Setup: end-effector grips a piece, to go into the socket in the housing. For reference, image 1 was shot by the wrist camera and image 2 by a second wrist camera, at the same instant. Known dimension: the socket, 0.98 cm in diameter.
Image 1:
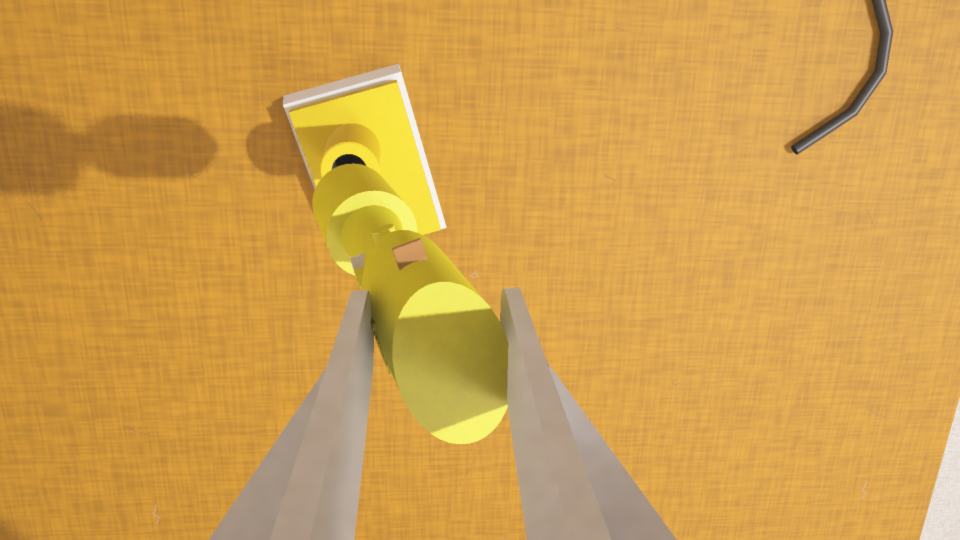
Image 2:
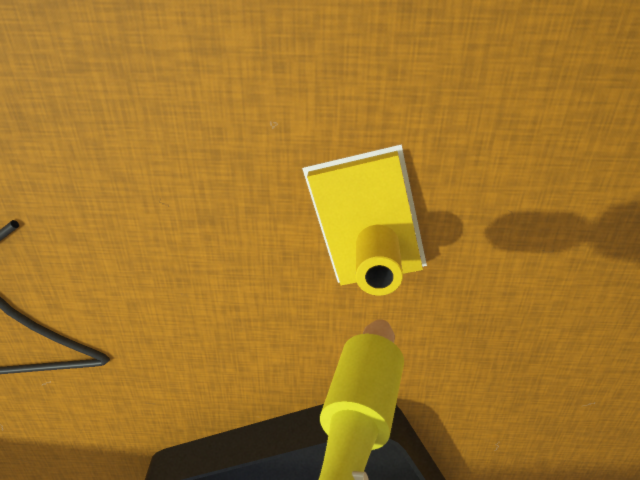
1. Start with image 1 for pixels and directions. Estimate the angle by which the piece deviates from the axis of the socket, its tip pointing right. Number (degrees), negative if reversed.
-11

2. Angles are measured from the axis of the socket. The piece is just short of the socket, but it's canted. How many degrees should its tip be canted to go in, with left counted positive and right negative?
-11°

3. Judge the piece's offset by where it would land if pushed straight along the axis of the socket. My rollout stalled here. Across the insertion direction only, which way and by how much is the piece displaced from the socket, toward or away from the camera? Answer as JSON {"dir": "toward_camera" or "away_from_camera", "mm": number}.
{"dir": "toward_camera", "mm": 2.4}

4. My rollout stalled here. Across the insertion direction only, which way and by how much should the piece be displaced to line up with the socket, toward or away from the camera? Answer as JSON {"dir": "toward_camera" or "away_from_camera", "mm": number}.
{"dir": "away_from_camera", "mm": 2.4}

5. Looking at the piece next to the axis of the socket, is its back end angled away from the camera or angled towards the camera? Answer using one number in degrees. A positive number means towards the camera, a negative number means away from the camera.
6

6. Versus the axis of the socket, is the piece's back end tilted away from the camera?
No
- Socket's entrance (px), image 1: [349, 171]
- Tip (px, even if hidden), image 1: [343, 188]
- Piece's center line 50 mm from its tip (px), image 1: [385, 255]
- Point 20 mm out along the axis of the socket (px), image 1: [345, 193]
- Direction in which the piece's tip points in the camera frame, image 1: [-0.32, -0.35, 0.88]
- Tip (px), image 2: [381, 326]
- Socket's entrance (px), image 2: [379, 277]
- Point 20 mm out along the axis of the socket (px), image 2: [381, 313]
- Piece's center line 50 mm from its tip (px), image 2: [342, 469]
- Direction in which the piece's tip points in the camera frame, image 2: [0.27, -0.53, 0.81]
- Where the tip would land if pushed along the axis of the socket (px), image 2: [379, 283]
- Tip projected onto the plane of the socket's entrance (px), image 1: [348, 162]
